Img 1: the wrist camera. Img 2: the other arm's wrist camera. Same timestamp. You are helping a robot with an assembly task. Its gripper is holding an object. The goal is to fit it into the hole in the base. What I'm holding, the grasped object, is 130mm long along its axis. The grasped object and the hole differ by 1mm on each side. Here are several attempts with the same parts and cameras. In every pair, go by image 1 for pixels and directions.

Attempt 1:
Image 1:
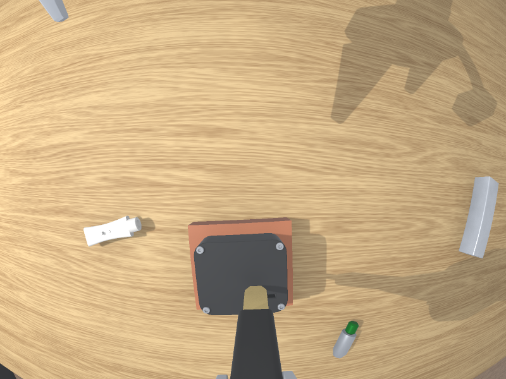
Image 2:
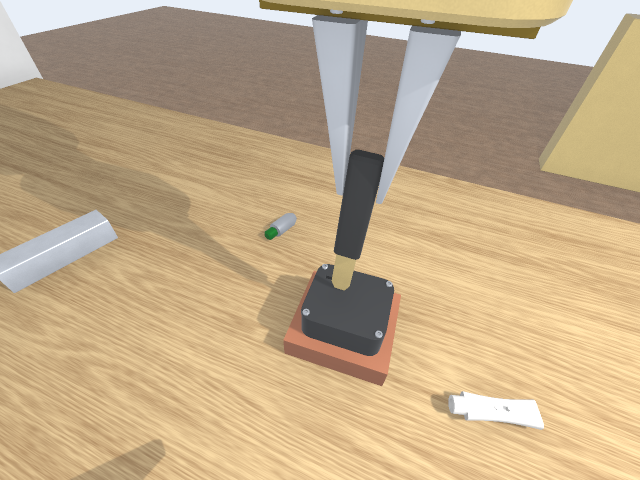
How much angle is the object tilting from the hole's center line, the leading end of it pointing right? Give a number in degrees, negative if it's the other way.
3
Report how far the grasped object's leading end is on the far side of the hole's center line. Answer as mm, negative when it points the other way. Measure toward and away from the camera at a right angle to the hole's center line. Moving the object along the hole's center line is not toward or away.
-11.3
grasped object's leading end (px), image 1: x=255, y=286
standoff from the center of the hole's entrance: 2.0 mm

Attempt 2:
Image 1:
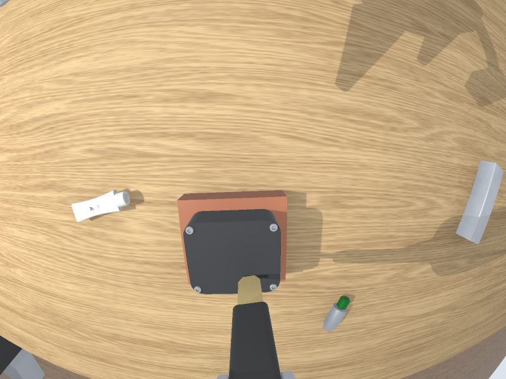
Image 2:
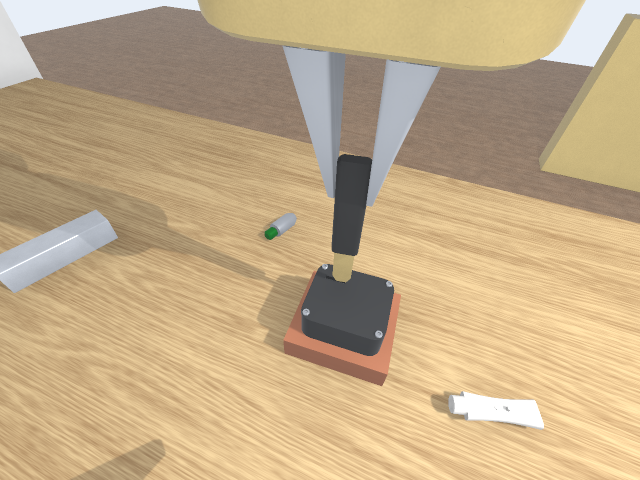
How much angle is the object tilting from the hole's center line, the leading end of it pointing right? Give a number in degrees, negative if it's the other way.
0
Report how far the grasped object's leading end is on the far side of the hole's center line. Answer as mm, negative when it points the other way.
-3.2
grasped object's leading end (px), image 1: x=248, y=276
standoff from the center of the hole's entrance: 2.7 mm
